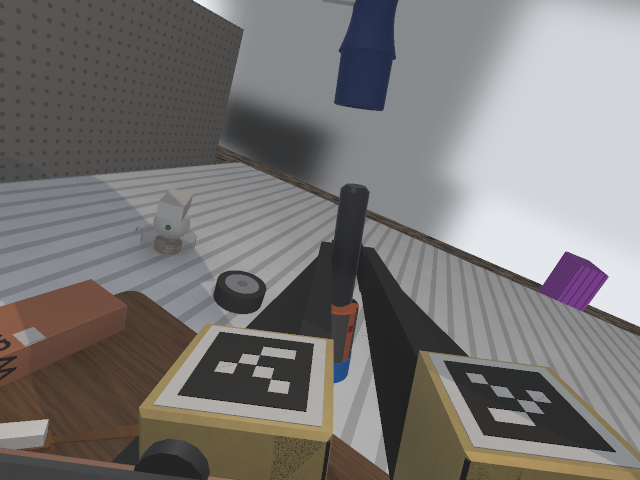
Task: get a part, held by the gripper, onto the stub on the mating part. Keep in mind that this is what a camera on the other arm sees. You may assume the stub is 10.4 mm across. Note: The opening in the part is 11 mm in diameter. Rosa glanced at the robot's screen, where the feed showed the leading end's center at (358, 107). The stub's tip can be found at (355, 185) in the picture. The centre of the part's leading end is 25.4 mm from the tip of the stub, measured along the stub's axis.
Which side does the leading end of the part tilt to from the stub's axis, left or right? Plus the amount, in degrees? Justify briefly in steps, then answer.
Leading end at (358, 107)
20 mm back along its center line: (369, 38)
If it were straight, that would be at (368, 37)
The difference has a component of 1.5 px right
At about 3.28 px/mm, that's 1.5 / 3.28 = 0.5 mm
Its back end leans asin(0.5 / 20) = 1° that way, so its leading end points left
So: left, 1 deg
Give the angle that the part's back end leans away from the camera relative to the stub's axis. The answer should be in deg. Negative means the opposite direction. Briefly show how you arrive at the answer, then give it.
Leading end at (358, 107)
20 mm back along its center line: (369, 38)
If it were straight, that would be at (368, 37)
The difference has a component of 0.4 px farther from the camera
At about 0.72 px/mm, that's 0.4 / 0.72 = 0.6 mm
Its back end leans asin(0.6 / 20) = 2° that way, so its leading end points closer to the camera
So: 2
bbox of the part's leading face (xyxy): [334, 103, 383, 111]
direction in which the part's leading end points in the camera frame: [-0.14, 0.94, 0.32]
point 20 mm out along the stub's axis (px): (364, 125)
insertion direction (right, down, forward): [-0.11, 0.93, 0.34]
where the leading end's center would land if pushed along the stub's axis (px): (347, 184)
